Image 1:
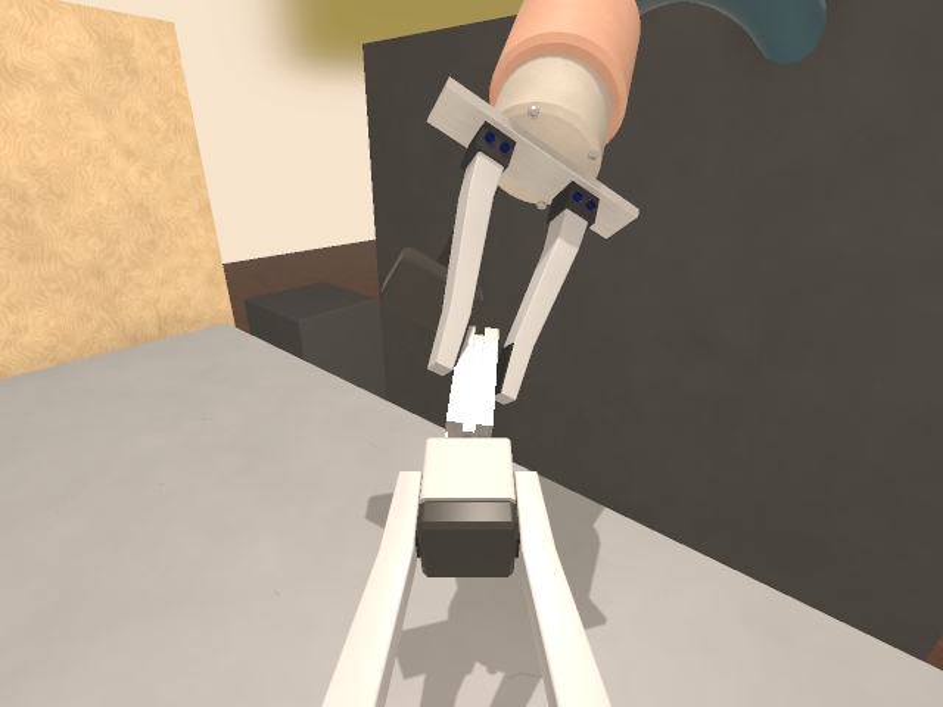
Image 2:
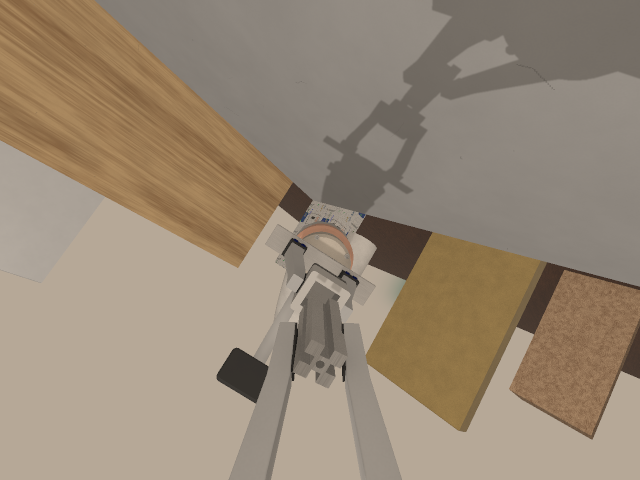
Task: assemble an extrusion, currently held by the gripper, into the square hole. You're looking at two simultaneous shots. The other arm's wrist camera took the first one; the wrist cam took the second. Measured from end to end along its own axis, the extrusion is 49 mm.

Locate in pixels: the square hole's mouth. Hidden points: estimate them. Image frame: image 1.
[468, 466]
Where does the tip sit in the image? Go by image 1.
[467, 437]
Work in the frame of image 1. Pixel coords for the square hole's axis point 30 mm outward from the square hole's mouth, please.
[468, 401]
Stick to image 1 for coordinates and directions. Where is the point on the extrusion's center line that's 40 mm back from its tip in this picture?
[477, 356]
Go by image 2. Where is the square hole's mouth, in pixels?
[320, 300]
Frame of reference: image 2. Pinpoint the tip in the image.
[318, 307]
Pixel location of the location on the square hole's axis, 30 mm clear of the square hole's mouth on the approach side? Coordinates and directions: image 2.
[319, 318]
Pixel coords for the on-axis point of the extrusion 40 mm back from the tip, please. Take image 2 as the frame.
[319, 350]
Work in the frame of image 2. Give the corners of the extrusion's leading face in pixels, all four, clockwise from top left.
[312, 289], [338, 302], [324, 325], [299, 313]
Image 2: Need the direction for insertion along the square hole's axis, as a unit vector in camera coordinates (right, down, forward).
[0.01, -0.09, 1.00]
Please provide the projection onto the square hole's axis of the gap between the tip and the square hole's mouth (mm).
11.2 mm
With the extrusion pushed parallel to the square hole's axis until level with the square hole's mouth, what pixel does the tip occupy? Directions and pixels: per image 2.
[319, 301]
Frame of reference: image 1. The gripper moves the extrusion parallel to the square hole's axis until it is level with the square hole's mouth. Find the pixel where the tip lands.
[467, 464]
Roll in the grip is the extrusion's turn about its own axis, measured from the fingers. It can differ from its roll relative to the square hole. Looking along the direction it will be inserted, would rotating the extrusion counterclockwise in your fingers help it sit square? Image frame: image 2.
Yes
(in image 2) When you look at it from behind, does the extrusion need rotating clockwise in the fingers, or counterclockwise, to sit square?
counterclockwise
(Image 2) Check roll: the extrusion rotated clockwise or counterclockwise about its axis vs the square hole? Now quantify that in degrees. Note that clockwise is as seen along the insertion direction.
Counterclockwise, 4°
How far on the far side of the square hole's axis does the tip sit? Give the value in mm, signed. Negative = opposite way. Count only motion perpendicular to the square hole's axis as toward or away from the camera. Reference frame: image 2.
+0.7
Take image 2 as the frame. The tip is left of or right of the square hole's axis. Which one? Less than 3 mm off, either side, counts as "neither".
neither
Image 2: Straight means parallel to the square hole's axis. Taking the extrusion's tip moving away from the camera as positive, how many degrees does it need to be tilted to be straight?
7°
